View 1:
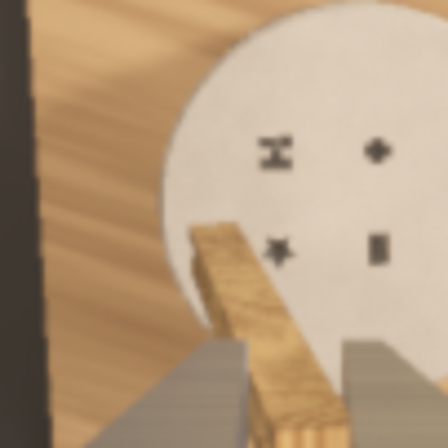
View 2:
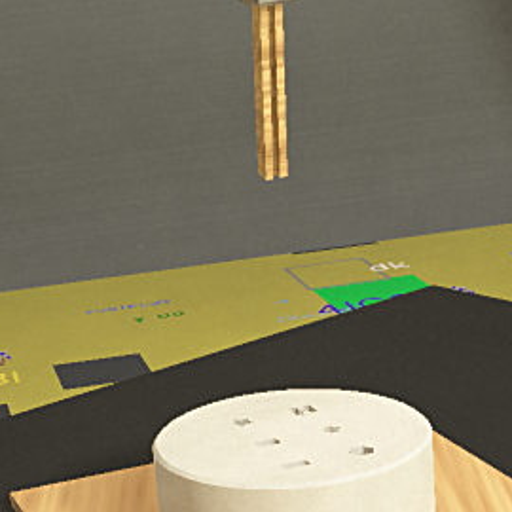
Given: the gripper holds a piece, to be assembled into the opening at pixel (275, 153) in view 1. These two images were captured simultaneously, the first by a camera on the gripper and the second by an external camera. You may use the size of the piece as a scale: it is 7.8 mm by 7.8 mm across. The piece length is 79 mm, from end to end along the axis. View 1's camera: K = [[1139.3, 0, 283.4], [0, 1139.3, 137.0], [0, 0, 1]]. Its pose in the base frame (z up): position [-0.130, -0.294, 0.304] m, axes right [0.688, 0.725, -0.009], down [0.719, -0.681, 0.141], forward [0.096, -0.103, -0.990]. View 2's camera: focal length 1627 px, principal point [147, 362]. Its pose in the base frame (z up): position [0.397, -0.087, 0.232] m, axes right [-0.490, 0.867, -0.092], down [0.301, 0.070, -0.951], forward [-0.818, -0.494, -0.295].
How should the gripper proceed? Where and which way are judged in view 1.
Tilt the piece's tail end 11° left and 2° toward the top of the picture, pivoting on its leading end. Move the piece 8.7 mm right and 2.1 mm toward the top of the picture. Then guide it straight in.
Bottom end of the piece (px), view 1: [213, 246]
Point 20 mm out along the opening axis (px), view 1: [274, 167]
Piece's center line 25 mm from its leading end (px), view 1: [235, 293]
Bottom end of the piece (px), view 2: [272, 174]
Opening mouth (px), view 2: [303, 409]
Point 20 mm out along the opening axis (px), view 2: [299, 356]
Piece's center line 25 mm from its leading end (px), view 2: [270, 105]
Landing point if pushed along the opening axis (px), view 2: [288, 404]
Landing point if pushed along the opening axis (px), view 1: [238, 162]
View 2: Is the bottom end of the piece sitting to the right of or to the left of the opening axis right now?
Left
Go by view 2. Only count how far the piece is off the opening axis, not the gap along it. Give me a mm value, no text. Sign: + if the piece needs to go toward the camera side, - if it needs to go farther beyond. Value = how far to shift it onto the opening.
7.4
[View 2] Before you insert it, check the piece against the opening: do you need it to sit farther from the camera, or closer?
Closer
